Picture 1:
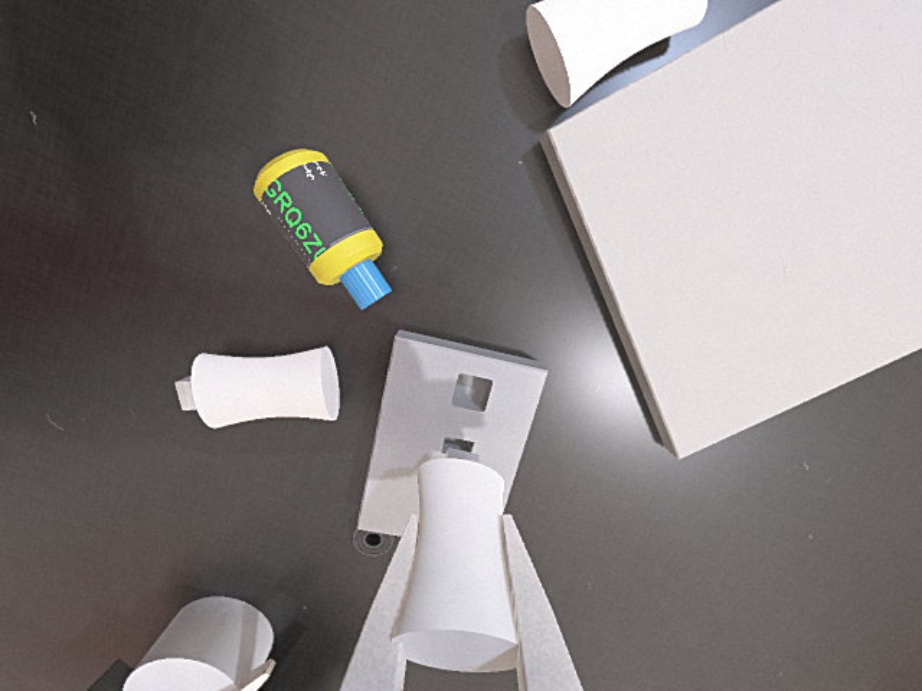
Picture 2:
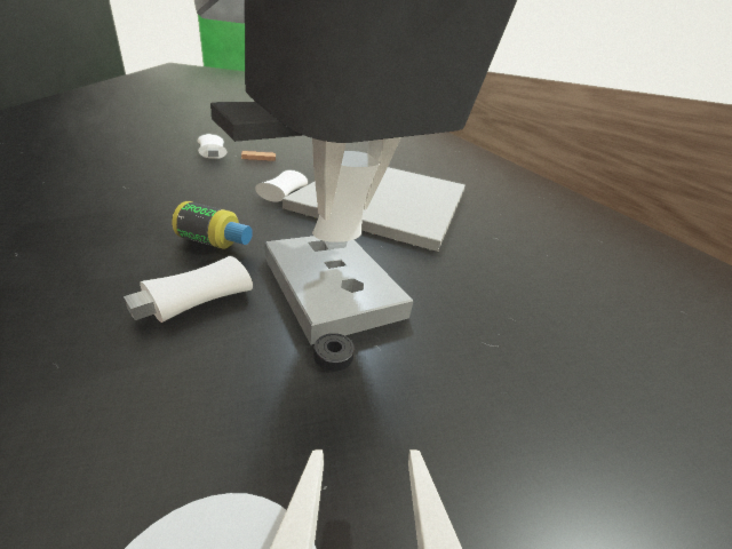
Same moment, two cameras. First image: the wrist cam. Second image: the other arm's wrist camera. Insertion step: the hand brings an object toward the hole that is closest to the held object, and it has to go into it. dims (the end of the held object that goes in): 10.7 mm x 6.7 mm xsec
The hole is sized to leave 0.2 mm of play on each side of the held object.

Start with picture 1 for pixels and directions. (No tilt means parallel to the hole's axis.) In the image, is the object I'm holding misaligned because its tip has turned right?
Yes

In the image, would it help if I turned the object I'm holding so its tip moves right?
No

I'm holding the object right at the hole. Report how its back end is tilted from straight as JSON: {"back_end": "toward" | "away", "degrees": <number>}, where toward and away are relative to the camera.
{"back_end": "away", "degrees": 11.5}

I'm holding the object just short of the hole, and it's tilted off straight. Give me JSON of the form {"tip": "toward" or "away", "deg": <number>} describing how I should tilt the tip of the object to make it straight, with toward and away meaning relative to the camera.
{"tip": "away", "deg": 11.5}

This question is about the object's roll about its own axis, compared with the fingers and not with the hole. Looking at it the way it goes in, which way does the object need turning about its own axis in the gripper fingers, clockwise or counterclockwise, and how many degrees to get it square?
15.1° counterclockwise

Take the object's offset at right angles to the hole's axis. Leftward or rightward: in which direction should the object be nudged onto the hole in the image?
Leftward

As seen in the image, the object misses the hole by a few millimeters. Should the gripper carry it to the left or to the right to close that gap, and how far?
To the left, 1 mm

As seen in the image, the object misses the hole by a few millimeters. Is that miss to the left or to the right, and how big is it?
To the right, 1 mm

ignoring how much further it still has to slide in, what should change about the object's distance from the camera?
make it farther

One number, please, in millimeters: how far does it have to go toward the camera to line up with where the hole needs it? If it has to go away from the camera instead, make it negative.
-3 mm
